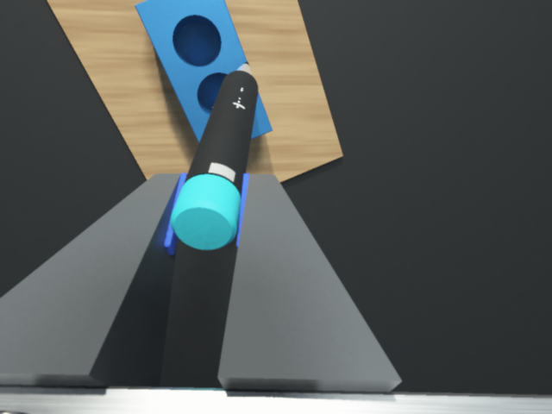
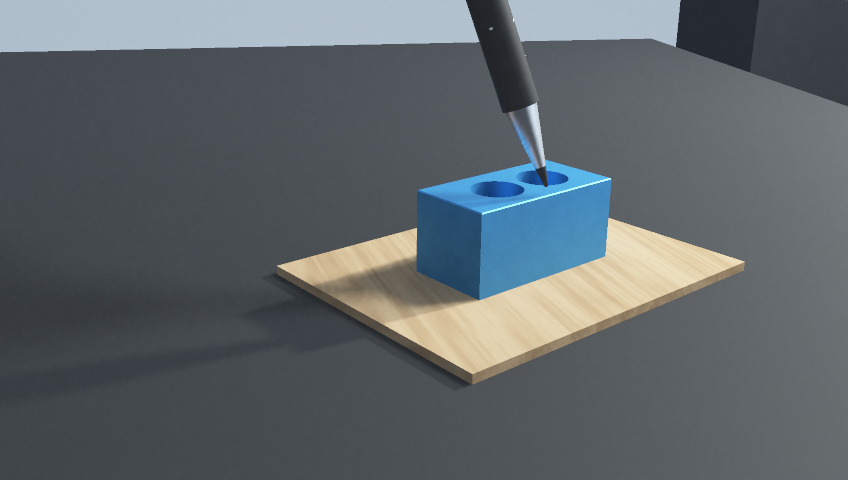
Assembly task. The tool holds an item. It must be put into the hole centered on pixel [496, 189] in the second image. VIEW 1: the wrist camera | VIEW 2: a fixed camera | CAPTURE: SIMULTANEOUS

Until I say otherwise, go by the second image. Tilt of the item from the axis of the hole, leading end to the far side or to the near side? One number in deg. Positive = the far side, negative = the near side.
-3
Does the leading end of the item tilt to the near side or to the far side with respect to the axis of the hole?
Near side
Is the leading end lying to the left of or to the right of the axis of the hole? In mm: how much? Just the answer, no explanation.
Right, 18.8 mm
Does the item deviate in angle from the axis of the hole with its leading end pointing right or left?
Right
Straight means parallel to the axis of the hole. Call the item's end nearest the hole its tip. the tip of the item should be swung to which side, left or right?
left
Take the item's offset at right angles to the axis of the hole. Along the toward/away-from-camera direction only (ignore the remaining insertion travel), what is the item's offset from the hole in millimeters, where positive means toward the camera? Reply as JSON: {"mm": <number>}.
{"mm": 5.2}
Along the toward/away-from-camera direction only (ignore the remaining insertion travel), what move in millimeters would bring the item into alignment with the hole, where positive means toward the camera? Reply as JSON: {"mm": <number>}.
{"mm": -5.2}
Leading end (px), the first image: x=247, y=63
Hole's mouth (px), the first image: x=220, y=96
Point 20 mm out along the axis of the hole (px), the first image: x=222, y=100
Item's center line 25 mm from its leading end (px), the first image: x=241, y=82
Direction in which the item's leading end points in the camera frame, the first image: [0.02, -0.62, 0.78]
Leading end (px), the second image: x=546, y=186
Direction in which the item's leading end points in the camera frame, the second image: [0.33, 0.91, 0.24]
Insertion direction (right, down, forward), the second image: [-0.01, 0.94, 0.35]
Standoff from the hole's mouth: 3.4 mm
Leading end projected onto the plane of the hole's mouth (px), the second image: x=546, y=194
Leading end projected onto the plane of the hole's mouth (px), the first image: x=246, y=63
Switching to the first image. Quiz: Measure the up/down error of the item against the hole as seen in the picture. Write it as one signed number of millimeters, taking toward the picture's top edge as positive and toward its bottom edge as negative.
+14.7 mm
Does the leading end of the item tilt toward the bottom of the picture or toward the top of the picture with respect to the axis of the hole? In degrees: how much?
Up, 17°
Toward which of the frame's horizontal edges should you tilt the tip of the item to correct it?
Toward the bottom edge
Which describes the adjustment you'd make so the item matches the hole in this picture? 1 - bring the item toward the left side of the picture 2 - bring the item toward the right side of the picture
1
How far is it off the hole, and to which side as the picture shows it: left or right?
12.9 mm to the right
